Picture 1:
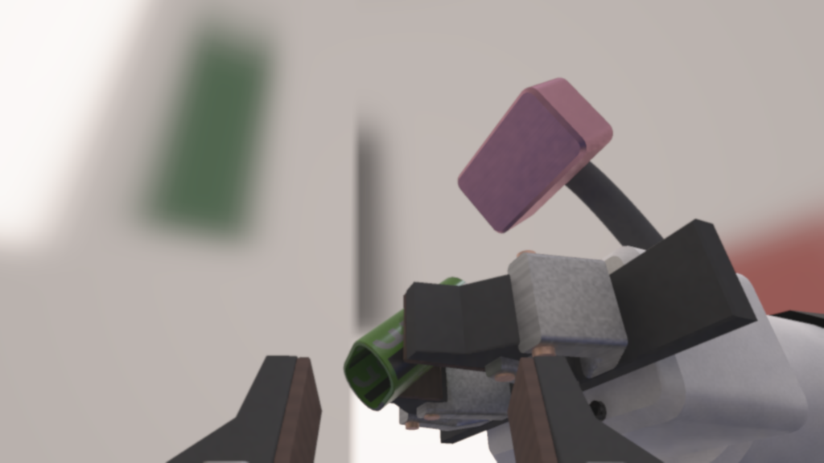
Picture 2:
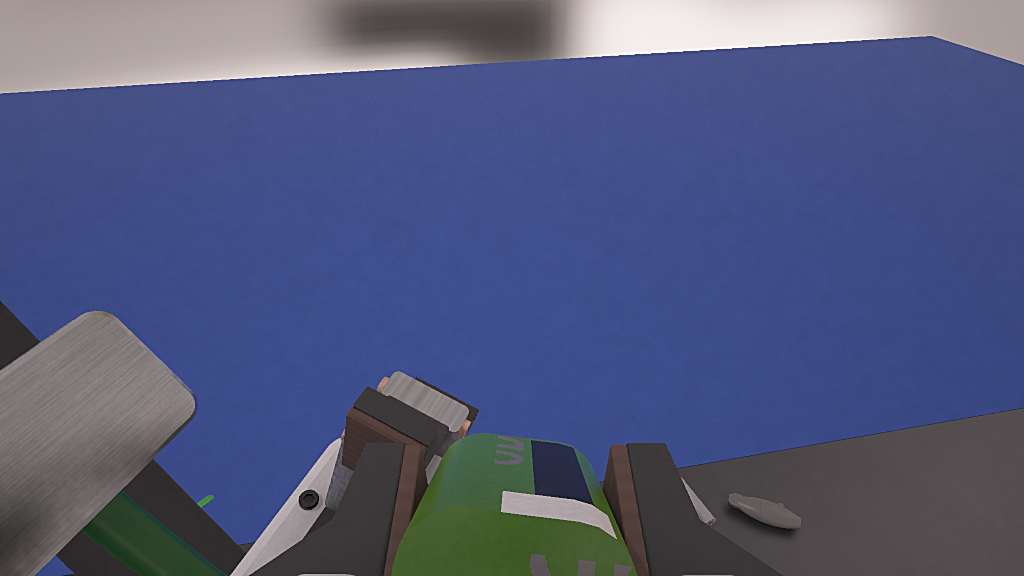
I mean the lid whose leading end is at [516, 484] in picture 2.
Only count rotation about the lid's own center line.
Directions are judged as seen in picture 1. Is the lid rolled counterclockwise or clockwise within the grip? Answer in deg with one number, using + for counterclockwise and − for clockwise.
6.6
